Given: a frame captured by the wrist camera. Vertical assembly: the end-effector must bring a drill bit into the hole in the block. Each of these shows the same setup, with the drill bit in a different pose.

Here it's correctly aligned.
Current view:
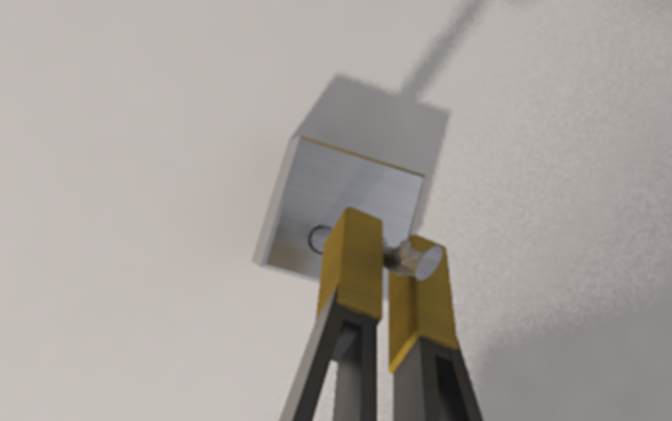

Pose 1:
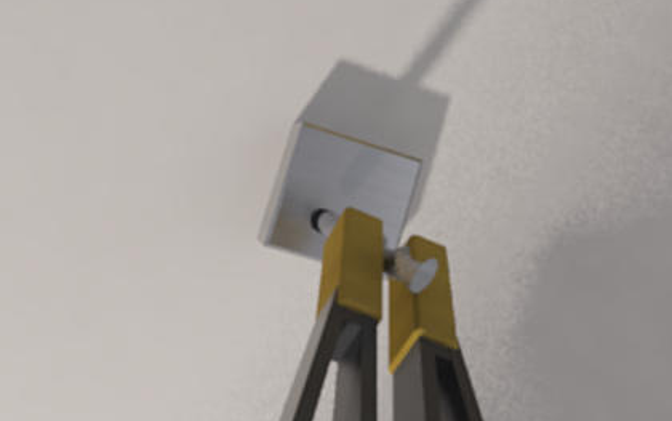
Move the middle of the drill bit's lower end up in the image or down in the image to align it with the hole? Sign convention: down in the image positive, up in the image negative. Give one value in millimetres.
+0.2
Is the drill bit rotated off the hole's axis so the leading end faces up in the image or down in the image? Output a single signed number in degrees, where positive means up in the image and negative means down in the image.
+1
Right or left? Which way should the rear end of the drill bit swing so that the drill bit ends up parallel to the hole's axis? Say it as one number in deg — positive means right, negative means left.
0
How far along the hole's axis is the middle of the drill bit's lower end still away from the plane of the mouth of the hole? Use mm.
Can't tell exactly when looking along the axis: probably 4 to 25 mm. A look from the side would settle it.

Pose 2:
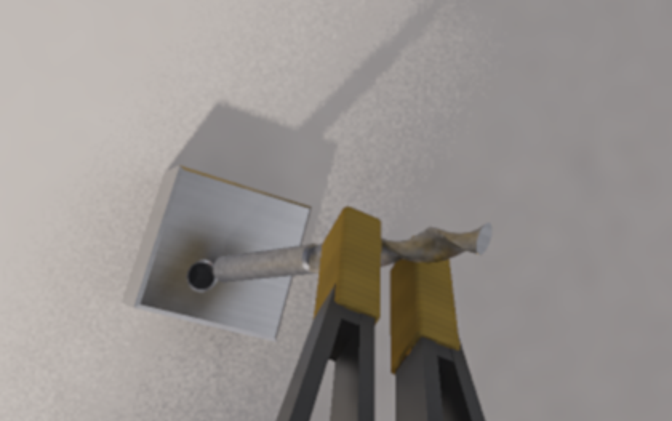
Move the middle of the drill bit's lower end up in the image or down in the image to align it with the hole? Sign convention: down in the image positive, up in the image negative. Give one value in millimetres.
+1.7
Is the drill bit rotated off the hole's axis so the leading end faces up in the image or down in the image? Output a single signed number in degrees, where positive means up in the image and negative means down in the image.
-5
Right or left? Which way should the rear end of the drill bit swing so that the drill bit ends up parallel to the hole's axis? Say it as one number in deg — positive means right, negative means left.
-15
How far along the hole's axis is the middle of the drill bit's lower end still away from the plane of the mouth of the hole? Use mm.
Can't tell exactly when looking along the axis: probably 0 to 19 mm. A look from the side would settle it.

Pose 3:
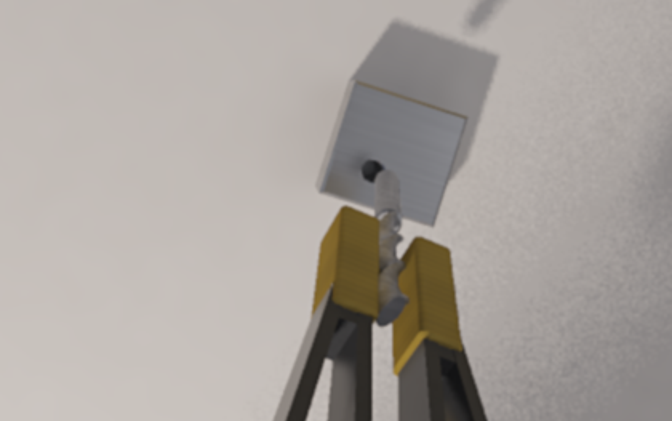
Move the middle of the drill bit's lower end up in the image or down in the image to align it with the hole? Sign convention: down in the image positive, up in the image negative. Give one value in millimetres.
0.0
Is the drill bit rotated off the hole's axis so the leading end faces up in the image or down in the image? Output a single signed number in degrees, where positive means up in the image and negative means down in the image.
+8
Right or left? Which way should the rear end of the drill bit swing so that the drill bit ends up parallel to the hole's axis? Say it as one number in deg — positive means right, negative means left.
+8
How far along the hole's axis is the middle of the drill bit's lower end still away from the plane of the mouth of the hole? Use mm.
Can't tell exactly when looking along the axis: probably 19 to 43 mm. A look from the side would settle it.

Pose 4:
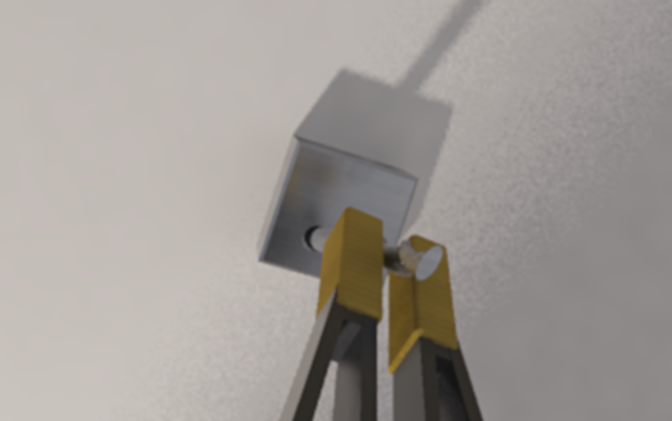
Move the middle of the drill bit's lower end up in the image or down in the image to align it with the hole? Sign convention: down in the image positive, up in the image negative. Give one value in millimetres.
+2.7
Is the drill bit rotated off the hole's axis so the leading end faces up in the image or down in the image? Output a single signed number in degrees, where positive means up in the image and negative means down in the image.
-9
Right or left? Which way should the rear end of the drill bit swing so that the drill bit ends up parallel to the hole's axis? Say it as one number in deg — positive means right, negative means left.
-5
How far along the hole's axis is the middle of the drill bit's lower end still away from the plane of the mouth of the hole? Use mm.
Can't tell exactly when looking along the axis: probably 8 to 30 mm. A look from the side would settle it.

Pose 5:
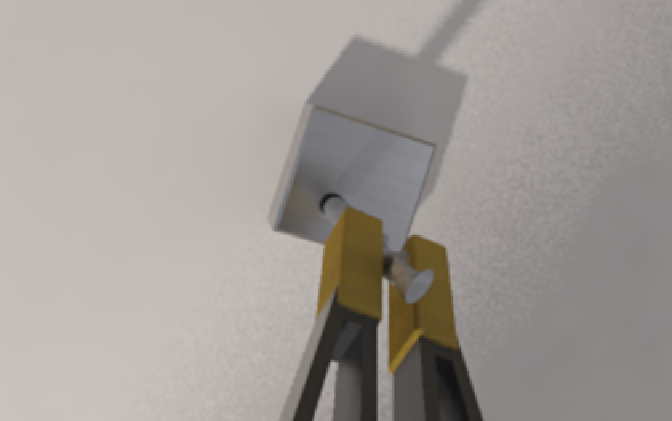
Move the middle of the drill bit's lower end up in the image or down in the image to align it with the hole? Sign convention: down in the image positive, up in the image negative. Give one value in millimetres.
-0.1
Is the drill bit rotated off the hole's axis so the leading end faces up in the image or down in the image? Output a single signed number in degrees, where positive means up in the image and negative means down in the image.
0
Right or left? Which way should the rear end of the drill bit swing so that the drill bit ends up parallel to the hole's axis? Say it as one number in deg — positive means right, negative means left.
0
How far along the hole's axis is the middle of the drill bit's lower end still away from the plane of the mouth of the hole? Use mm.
Can't tell exactly when looking along the axis: probably 0 to 21 mm. A look from the side would settle it.

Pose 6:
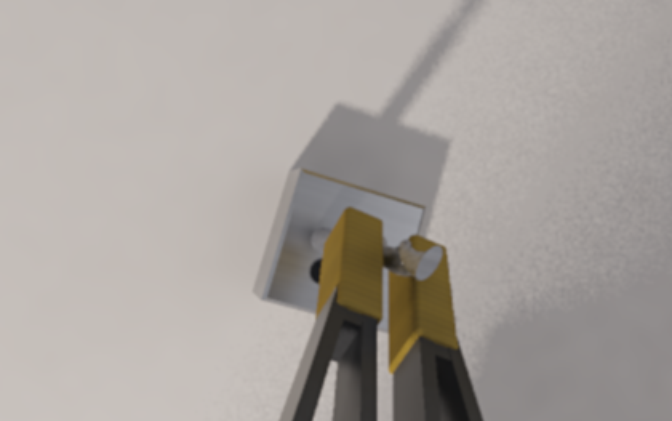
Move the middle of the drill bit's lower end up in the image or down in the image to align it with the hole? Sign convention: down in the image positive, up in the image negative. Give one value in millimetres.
+8.4
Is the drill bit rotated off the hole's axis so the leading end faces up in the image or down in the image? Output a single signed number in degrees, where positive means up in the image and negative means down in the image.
0
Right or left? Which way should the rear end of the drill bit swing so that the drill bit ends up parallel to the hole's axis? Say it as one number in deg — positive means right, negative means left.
0
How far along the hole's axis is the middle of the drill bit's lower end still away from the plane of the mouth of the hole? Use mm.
Can't tell exactly when looking along the axis: probably 0 to 17 mm. A look from the side would settle it.

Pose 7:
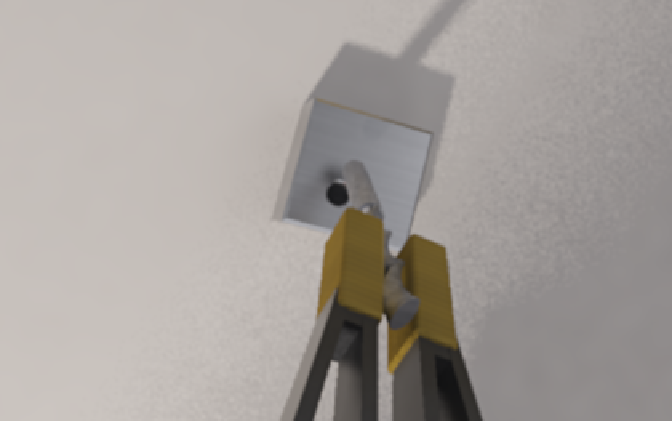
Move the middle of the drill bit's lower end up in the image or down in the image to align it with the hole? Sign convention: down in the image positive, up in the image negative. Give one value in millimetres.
+5.8
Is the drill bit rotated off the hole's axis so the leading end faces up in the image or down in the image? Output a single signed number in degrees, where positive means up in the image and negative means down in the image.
+18
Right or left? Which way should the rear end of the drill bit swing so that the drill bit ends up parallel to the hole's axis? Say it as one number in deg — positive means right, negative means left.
+8
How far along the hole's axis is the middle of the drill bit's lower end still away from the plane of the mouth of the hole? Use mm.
Can't tell exactly when looking along the axis: probably 6 to 28 mm. A look from the side would settle it.
